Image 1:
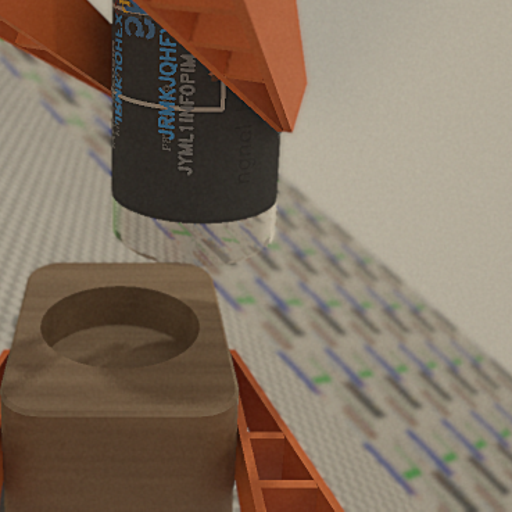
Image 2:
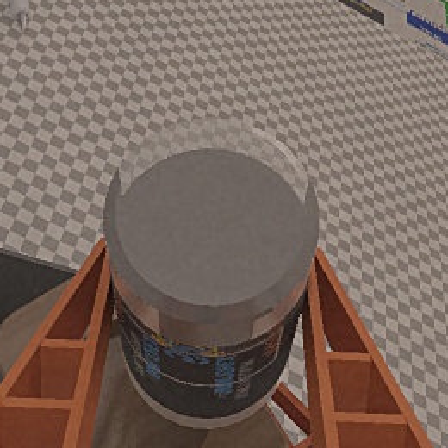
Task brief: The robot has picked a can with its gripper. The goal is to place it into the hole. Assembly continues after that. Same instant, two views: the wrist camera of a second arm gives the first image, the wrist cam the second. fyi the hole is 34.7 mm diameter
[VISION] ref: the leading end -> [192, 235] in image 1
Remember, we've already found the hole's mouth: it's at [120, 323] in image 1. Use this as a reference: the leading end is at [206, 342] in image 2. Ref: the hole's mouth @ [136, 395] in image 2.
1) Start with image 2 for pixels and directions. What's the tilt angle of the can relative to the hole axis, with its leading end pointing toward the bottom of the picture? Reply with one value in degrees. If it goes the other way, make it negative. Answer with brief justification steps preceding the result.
Leading end at [206, 342]
50 mm back along its center line: [210, 246]
If it were straight, that would be at [210, 246]
The difference has a component of 0.0 px toward the bottom of the picture
At about 5.9 px/mm, that's 0.0 / 5.9 = 0.0 mm
Its rear end leans asin(0.0 / 50) = 0° that way
=> 0
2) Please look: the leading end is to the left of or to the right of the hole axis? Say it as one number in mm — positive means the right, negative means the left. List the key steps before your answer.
Leading end at [206, 342], hole at [136, 395]
Gap along the axis ≈ 22.8 mm
Pushed straight in, it lands at [204, 374]
Its miss has a component of 67.5 px to the right
Scale that way ≈ 4.57 px/mm
Offset = 67.5 / 4.57 = 14.8 mm
=> 14.8
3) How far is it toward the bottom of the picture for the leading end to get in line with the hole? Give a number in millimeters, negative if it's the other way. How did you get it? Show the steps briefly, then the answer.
Leading end at [206, 342], hole at [136, 395]
Gap along the axis ≈ 22.8 mm
Pushed straight in, it lands at [204, 374]
Its miss has a component of 21.2 px toward the top of the picture
Scale that way ≈ 4.81 px/mm
Offset = 21.2 / 4.81 = 4.4 mm
=> 4.4
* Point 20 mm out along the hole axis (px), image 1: [120, 238]
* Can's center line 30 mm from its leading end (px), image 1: [196, 94]
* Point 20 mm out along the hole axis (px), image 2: [132, 368]
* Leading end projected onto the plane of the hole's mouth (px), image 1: [189, 333]
